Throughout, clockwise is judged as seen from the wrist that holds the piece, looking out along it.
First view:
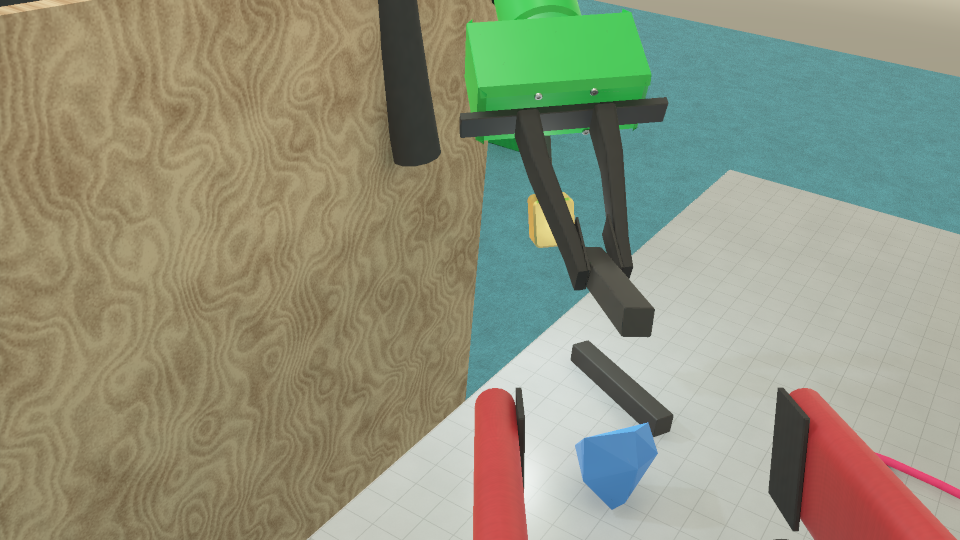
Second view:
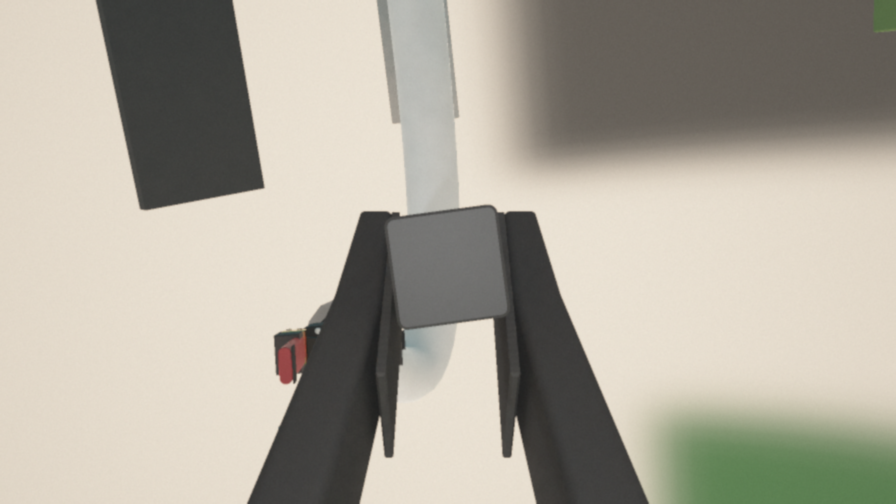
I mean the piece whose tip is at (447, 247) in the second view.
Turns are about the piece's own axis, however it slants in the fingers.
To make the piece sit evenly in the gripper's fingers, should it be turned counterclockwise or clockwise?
clockwise
